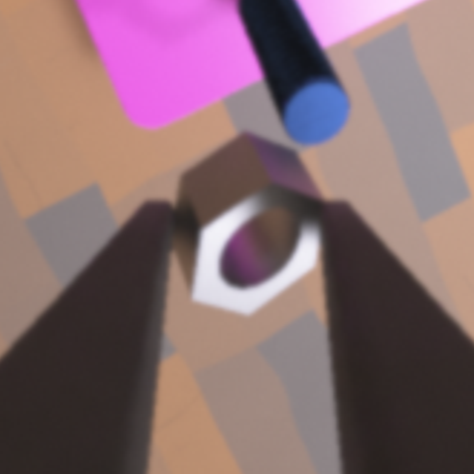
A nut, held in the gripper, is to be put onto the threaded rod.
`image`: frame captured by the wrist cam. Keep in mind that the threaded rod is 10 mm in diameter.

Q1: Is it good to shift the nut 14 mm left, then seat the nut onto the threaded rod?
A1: No. That move goes the wrong way. Tilt the nut's back end 7° left and 8° towards the camera, pivoting on its leading end. Move the nut 14 mm right. Then push it straight on.
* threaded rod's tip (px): [317, 114]
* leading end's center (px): [233, 192]
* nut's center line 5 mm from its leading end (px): [249, 224]
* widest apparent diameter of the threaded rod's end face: 73 px
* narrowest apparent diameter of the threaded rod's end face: 59 px
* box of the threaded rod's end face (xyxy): [283, 81, 350, 146]
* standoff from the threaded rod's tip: 5 mm
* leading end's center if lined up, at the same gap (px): [330, 142]
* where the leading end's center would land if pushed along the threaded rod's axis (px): [224, 161]
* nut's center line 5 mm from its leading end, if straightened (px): [242, 223]
